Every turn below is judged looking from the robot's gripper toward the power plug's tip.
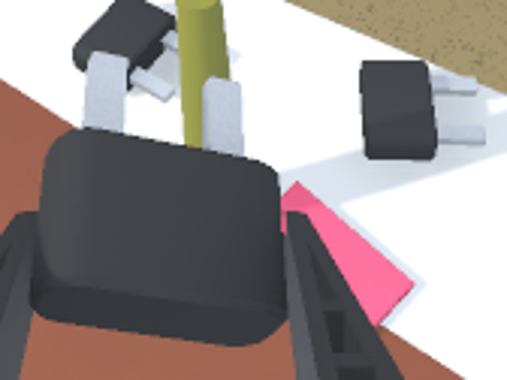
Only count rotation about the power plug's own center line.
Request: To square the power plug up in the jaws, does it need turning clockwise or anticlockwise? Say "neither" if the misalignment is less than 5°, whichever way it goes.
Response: anticlockwise

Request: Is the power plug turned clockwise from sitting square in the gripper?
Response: yes
